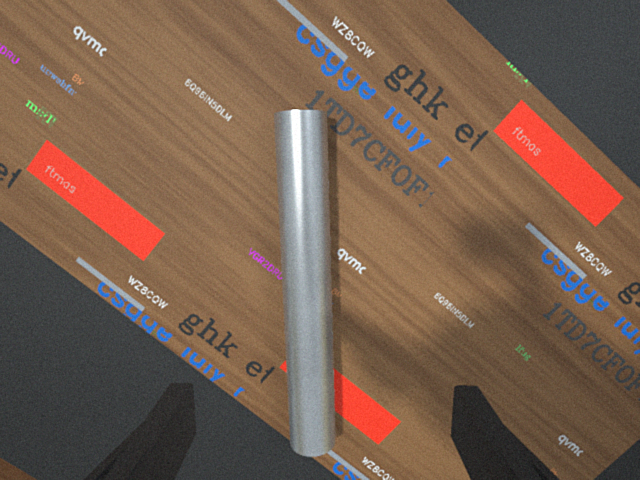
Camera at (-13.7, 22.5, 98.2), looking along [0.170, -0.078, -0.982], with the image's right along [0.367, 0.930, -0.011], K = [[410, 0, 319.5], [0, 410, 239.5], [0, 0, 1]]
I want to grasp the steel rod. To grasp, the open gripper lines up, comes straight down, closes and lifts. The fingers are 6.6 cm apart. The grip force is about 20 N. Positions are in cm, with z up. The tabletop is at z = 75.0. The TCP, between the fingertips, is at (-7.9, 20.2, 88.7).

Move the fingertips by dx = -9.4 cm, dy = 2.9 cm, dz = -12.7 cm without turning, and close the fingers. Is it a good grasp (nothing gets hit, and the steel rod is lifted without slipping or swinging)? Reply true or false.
false

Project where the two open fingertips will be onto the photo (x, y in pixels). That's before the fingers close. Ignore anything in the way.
(244, 92) and (372, 92)

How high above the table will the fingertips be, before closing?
1.0 cm
